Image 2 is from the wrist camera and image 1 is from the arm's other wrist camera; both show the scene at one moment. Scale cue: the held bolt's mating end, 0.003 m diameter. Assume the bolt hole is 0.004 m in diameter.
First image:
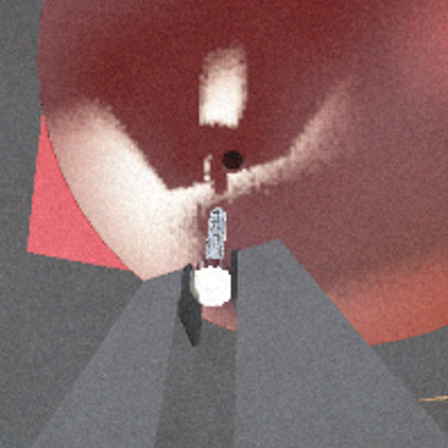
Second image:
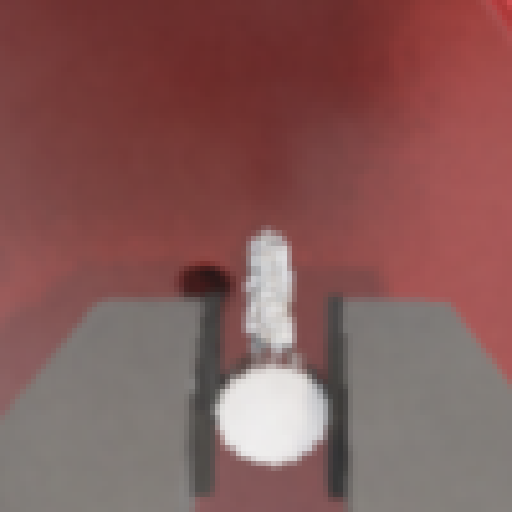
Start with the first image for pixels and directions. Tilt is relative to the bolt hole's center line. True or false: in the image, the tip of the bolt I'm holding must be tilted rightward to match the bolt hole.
False
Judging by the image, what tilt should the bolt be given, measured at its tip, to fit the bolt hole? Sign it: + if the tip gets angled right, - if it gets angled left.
-2.1°
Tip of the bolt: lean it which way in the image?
Left
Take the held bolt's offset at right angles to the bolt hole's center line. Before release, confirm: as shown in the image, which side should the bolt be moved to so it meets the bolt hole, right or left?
Right
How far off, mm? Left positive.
2.9 mm
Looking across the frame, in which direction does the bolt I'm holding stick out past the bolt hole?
To the left.
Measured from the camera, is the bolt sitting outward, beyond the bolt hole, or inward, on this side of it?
Outward
